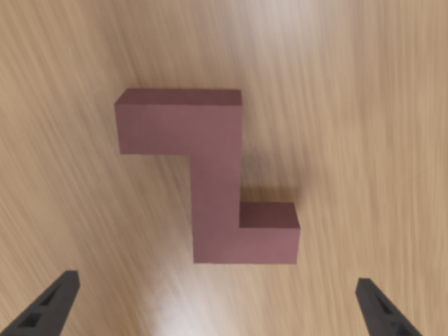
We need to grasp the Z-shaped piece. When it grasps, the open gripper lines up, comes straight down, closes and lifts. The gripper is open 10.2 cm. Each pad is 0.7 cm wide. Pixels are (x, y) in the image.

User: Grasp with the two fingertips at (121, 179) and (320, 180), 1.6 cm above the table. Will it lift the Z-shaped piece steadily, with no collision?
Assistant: Yes
